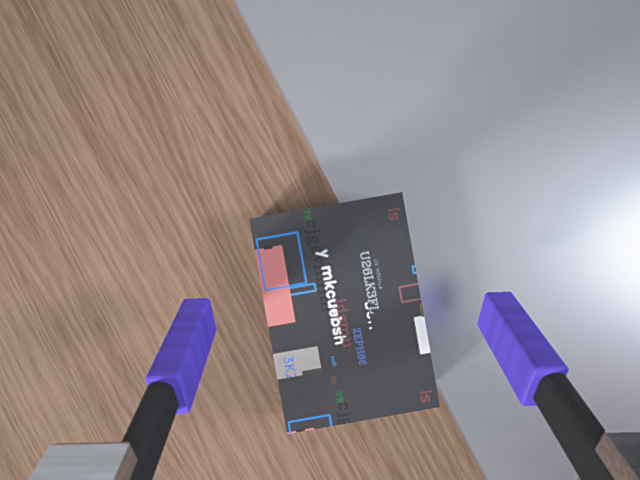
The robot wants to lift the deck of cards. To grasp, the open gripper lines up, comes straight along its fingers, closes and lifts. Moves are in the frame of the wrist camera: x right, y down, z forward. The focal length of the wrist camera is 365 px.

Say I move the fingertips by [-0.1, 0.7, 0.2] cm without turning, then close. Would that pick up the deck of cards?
No

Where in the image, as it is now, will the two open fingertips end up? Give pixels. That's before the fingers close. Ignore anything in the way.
[213, 331] and [475, 326]
